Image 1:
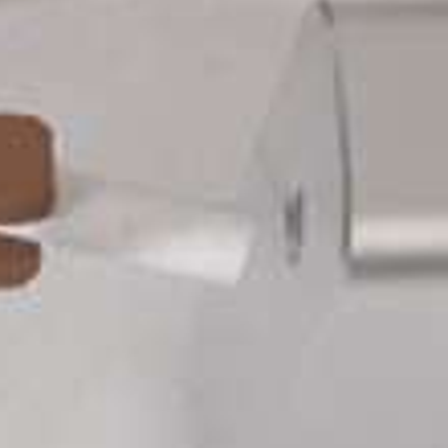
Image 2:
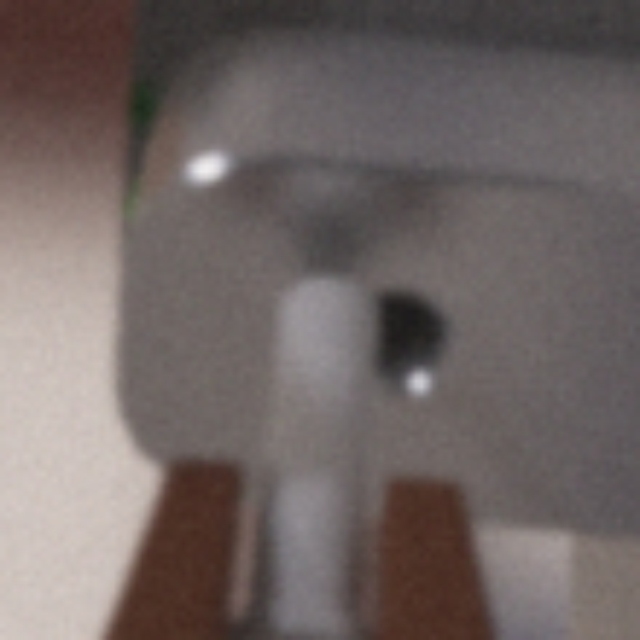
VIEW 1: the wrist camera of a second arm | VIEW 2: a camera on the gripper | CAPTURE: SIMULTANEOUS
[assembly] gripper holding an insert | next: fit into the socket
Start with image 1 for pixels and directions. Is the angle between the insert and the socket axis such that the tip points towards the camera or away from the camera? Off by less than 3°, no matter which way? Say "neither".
towards
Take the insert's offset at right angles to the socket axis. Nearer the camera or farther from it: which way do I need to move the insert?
Farther from it.
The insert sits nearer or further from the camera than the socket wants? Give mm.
Nearer, 6.3 mm.
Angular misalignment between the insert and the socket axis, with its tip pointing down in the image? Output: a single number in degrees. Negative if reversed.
+14
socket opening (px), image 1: (294, 219)
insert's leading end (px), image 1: (243, 250)
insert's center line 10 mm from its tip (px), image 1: (122, 221)
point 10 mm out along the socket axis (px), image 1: (173, 222)
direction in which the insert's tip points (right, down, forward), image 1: [0.97, 0.24, -0.04]
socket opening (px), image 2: (398, 343)
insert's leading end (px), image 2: (329, 313)
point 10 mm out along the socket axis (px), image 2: (397, 424)
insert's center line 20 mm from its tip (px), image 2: (308, 567)
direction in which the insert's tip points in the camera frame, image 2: [0.03, -0.60, 0.80]
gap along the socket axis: 5.3 mm
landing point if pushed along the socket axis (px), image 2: (332, 273)
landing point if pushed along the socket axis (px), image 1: (309, 248)
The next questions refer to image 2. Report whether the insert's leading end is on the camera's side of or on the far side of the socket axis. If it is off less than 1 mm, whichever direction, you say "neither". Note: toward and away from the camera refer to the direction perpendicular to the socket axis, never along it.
camera's side
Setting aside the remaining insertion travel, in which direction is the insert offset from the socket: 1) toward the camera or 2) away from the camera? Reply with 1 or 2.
1
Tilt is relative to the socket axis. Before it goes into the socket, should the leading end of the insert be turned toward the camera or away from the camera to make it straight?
away
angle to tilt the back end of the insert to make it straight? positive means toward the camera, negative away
+16°
